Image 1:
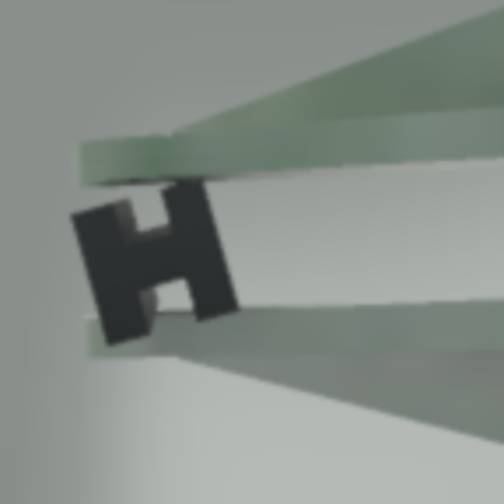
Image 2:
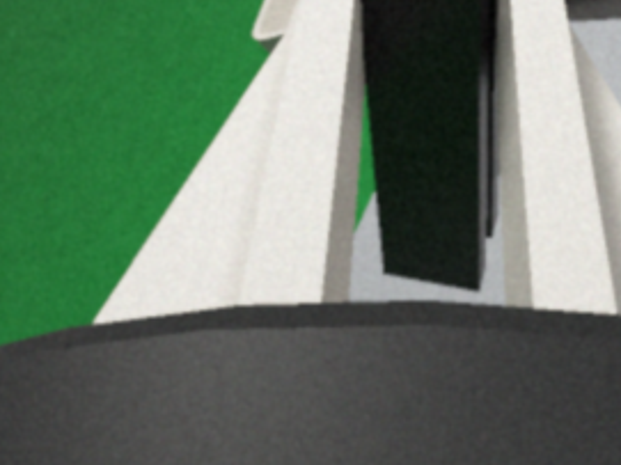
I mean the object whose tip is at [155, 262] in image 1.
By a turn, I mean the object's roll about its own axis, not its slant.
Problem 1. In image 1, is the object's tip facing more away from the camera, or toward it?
toward
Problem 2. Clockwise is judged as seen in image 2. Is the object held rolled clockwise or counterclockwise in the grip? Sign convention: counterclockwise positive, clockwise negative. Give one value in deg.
-13
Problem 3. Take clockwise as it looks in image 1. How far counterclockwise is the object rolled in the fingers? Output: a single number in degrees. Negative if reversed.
13
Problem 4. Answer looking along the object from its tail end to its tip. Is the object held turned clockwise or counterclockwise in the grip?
clockwise
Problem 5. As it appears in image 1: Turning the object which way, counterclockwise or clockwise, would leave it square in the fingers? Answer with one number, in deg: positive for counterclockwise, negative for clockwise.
-13
